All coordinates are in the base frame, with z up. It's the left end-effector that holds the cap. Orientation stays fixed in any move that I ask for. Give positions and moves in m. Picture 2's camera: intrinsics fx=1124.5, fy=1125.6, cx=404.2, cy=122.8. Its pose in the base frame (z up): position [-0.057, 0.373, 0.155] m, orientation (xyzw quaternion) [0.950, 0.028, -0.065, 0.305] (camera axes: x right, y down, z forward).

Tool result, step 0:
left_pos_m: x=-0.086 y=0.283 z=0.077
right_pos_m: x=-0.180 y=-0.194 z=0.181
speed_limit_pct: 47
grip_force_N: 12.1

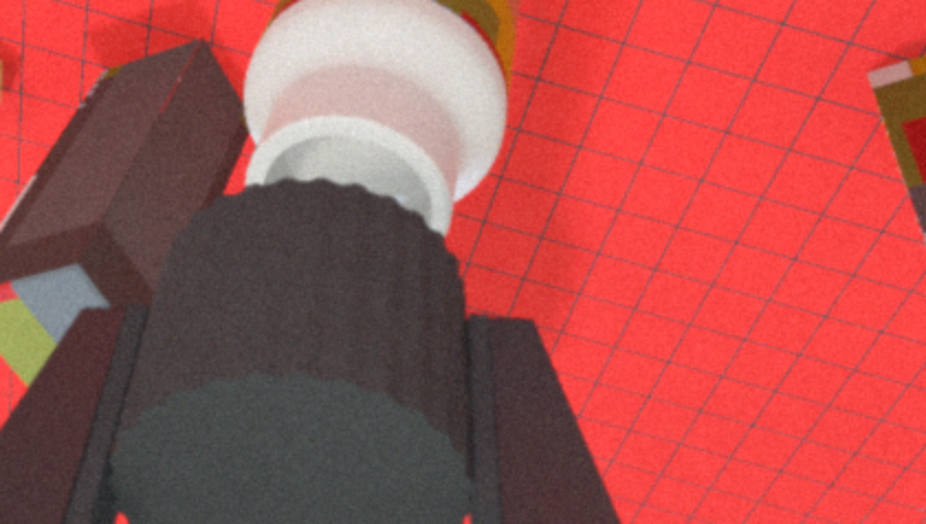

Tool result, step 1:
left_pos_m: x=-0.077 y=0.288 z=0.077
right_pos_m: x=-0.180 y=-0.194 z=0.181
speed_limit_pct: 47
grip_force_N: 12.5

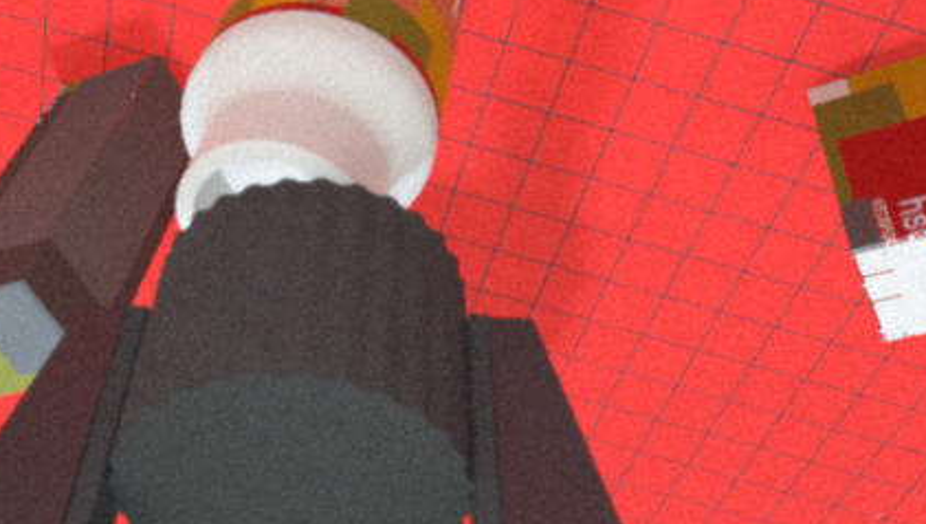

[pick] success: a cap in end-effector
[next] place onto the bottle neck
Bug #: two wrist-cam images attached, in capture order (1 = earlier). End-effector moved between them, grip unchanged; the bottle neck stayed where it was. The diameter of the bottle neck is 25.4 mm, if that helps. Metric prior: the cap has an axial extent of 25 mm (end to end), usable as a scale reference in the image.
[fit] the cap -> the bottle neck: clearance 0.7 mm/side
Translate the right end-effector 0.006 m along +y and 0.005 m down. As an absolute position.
x=-0.180 y=-0.188 z=0.176
